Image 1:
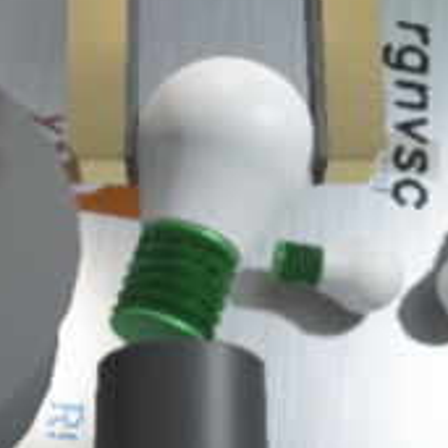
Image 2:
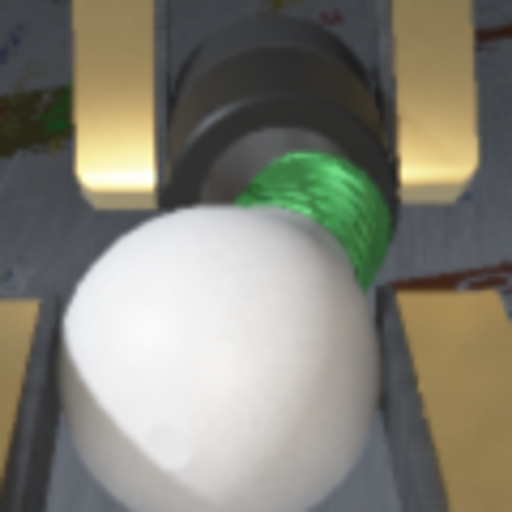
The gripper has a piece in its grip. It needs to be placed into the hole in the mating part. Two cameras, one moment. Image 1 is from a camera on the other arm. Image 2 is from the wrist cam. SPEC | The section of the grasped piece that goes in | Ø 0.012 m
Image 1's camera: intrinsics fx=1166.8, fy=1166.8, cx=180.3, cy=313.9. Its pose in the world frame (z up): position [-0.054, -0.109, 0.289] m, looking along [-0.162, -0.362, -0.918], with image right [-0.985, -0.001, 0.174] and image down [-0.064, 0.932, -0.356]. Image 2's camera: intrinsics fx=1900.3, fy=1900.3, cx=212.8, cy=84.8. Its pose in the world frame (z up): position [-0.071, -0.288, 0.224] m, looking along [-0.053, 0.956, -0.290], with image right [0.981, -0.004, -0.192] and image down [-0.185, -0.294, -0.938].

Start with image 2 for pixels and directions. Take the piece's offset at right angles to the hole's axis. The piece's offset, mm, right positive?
3 mm
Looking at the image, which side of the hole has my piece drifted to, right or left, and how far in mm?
Right, 3 mm
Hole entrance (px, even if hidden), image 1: [180, 365]
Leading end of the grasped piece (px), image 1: [157, 340]
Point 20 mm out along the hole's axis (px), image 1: [180, 199]
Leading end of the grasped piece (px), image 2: [317, 221]
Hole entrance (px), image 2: [282, 205]
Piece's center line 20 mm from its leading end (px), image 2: [242, 334]
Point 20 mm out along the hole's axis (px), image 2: [294, 312]
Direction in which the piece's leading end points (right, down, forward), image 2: [0.30, -0.31, 0.90]
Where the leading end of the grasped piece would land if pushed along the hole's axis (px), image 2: [315, 207]
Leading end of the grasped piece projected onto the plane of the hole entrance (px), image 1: [157, 366]
